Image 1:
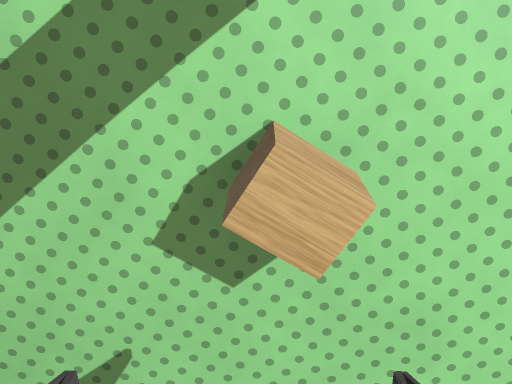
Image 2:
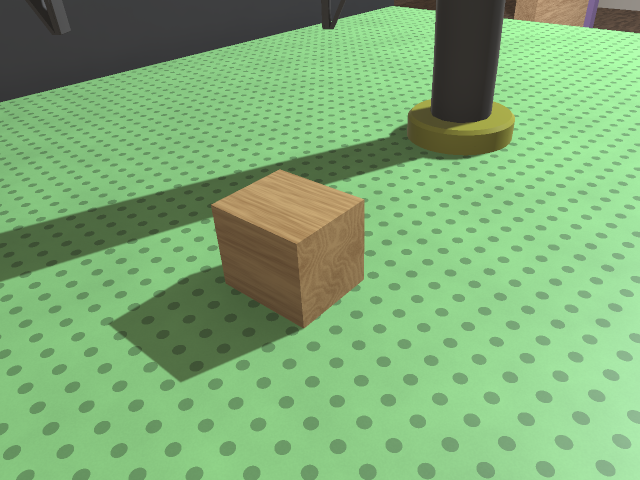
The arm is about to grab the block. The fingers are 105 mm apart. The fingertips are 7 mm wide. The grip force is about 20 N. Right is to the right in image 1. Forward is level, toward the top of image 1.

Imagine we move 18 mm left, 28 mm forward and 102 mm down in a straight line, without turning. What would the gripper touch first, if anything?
The block
